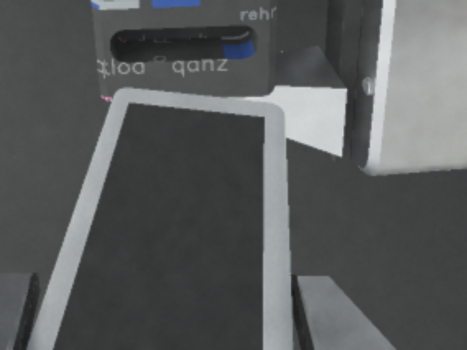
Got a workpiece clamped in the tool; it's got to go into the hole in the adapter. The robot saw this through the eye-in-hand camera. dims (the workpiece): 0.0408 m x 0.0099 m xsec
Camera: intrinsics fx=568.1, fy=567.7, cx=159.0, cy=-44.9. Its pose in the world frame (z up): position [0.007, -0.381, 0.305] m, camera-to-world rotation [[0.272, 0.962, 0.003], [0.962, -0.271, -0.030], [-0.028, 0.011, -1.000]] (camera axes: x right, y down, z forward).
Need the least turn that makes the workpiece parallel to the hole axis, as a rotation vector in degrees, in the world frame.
[-11, -6, 3]

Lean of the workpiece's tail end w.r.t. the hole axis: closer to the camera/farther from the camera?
Farther

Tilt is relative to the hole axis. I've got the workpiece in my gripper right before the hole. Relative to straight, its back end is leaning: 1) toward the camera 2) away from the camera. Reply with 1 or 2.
2

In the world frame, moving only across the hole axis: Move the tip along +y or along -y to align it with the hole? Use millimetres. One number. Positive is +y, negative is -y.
-1.5

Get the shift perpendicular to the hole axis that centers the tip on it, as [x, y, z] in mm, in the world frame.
[-3.6, -1.5, 1.1]

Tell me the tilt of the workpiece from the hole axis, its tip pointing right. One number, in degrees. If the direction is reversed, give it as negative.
+10

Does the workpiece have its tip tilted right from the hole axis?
Yes

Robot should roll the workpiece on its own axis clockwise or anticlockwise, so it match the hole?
anticlockwise

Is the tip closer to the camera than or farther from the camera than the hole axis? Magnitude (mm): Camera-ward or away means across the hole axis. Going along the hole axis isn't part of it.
Farther, 3.4 mm

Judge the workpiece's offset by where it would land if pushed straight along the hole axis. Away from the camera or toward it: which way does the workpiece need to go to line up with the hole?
toward

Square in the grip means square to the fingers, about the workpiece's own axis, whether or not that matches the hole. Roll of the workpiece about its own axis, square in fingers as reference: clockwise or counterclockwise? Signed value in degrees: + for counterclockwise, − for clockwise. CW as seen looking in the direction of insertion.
+1

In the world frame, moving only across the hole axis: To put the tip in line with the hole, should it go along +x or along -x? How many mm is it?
-x, 3.6 mm
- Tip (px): [197, 110]
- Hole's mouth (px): [183, 44]
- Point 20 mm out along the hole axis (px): [186, 83]
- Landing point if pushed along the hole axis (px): [192, 54]
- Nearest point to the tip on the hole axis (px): [187, 98]
